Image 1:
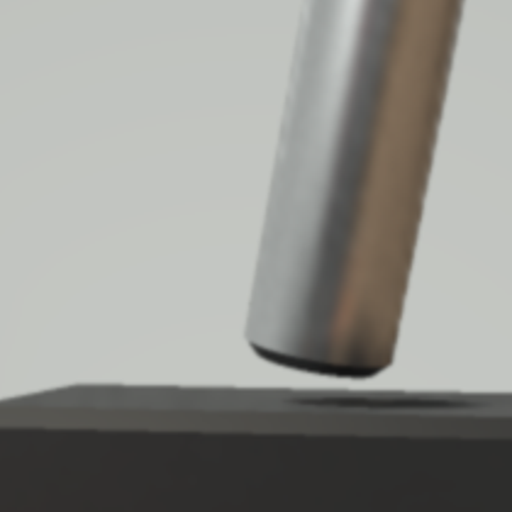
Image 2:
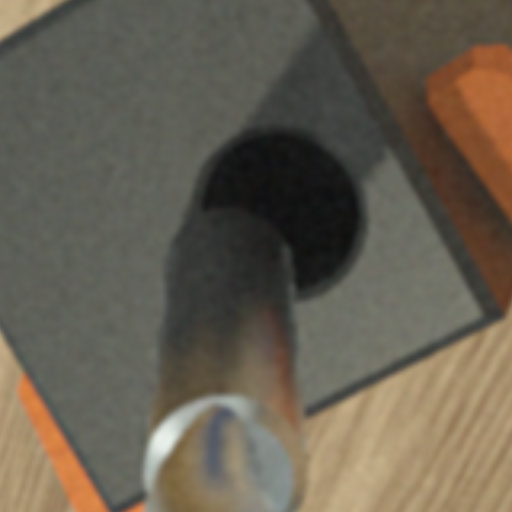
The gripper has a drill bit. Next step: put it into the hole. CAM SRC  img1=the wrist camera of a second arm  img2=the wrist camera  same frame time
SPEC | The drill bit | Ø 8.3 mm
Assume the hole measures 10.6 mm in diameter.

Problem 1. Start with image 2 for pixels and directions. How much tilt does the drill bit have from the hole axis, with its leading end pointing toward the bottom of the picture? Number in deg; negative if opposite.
-1.4
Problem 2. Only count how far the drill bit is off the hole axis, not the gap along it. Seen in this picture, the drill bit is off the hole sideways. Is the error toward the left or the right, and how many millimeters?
Toward the left, 2.9 mm
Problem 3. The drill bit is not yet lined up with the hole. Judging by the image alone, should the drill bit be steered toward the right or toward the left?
Toward the right
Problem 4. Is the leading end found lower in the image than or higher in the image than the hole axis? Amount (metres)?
lower, 0.0031 m
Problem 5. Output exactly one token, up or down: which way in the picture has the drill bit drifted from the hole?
down
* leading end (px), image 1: x=315, y=363
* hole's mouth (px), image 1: x=388, y=403
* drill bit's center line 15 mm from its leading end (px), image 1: x=368, y=83
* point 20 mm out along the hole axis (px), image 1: x=399, y=28
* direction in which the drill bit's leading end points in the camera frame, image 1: [-0.18, 0.94, 0.30]
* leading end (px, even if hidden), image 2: x=227, y=267
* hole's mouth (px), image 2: x=278, y=215
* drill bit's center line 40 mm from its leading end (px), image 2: x=226, y=487
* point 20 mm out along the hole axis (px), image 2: x=210, y=293
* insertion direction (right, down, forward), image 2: [0.24, -0.36, 0.90]
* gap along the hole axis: 0.0021 m
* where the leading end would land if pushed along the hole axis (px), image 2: x=234, y=259
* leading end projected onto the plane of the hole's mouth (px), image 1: x=314, y=402
